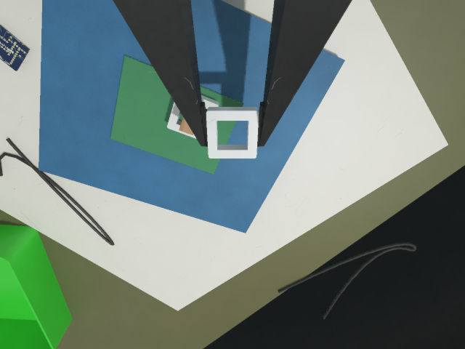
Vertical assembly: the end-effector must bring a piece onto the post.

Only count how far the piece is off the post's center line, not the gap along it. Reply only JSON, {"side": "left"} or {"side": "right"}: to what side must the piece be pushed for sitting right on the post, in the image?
{"side": "left"}
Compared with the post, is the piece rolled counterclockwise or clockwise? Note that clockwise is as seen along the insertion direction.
counterclockwise
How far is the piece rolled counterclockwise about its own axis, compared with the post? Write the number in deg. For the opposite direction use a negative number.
22.0
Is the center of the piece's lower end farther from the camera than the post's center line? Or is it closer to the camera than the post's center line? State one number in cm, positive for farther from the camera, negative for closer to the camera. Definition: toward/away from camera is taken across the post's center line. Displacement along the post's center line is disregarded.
-0.73
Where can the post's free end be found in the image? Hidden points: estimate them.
[188, 126]
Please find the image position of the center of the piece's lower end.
[232, 130]
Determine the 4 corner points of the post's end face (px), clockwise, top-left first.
[183, 118], [196, 123], [192, 134], [179, 130]
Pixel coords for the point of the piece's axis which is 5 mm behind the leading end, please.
[232, 133]
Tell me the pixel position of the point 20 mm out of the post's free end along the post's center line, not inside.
[182, 138]
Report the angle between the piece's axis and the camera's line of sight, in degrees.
20.5
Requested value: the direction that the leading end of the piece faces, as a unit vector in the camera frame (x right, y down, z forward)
[0.00, -0.50, 0.86]
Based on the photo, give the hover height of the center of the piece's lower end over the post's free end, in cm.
0.77
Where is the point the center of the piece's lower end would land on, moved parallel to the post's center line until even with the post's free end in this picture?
[232, 126]
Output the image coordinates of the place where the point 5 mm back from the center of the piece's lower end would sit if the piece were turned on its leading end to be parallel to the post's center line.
[232, 133]
